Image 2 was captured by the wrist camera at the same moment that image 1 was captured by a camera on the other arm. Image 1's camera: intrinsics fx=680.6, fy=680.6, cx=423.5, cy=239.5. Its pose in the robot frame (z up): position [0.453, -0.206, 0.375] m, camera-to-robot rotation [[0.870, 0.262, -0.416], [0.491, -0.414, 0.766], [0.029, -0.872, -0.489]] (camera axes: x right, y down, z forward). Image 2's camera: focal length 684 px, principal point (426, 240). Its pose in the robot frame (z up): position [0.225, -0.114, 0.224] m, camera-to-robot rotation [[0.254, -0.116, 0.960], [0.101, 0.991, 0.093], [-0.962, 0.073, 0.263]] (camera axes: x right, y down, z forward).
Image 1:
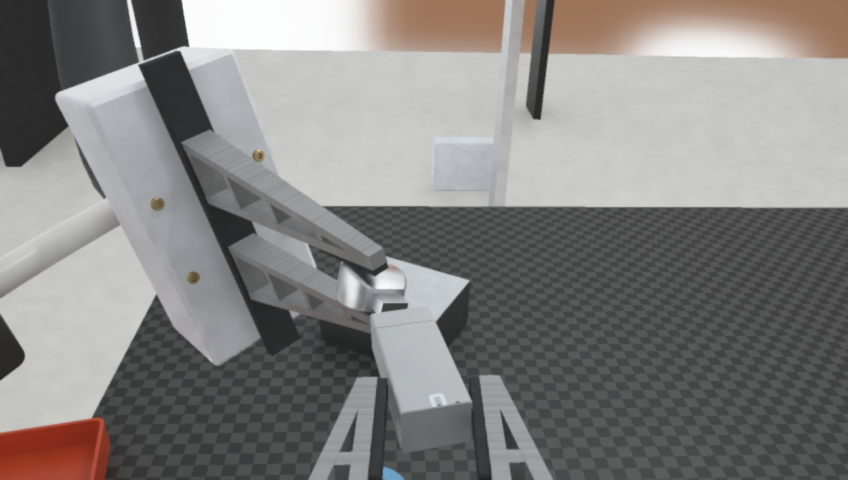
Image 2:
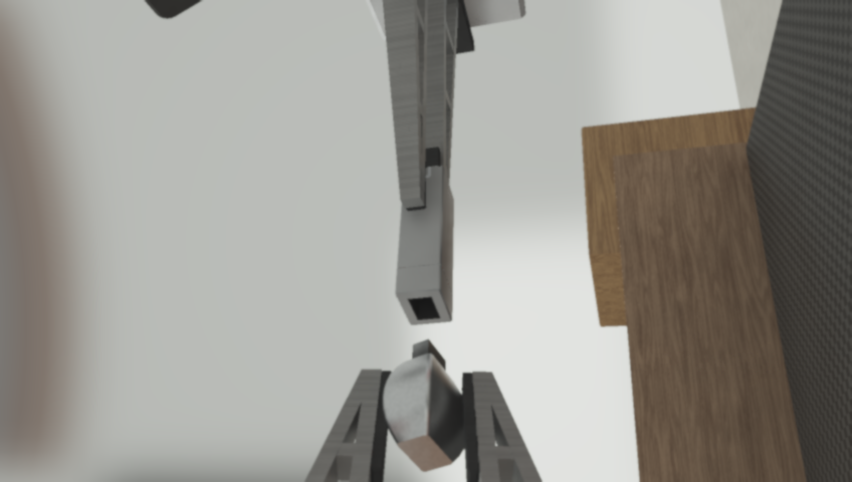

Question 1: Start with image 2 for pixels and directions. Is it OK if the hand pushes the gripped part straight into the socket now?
No. Swing the gripped part's rear end 14° away from the camera, pivoting on its tip. Twist it 17° clockwise, as seen from its rear end. Shift the gripped part 1.6 mm left. Then slide it straight in.
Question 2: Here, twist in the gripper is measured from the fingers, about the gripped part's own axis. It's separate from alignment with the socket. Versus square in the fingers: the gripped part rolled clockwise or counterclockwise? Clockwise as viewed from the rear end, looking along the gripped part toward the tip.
Counterclockwise
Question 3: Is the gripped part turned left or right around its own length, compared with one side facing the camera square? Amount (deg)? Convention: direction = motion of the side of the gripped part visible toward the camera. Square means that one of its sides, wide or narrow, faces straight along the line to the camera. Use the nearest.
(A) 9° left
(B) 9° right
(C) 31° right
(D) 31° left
D
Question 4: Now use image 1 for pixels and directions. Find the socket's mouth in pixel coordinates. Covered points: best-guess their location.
(400, 327)
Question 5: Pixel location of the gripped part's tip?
(394, 309)
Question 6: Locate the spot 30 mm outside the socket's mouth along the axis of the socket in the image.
(380, 273)
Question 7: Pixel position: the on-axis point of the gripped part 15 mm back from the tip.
(372, 287)
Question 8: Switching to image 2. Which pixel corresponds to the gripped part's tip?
(429, 351)
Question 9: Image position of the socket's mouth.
(424, 308)
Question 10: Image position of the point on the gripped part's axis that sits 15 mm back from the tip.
(427, 405)
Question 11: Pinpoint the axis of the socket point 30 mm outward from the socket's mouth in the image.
(419, 429)
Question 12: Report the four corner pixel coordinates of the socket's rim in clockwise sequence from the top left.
(408, 299), (430, 297), (439, 317), (418, 319)
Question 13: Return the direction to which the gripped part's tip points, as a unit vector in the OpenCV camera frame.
[0.04, -0.63, 0.78]
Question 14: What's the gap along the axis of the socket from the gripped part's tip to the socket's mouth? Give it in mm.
11.3 mm
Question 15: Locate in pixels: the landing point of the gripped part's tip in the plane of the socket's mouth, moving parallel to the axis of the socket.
(431, 309)
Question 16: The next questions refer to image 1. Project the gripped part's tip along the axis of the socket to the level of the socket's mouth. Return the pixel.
(402, 331)
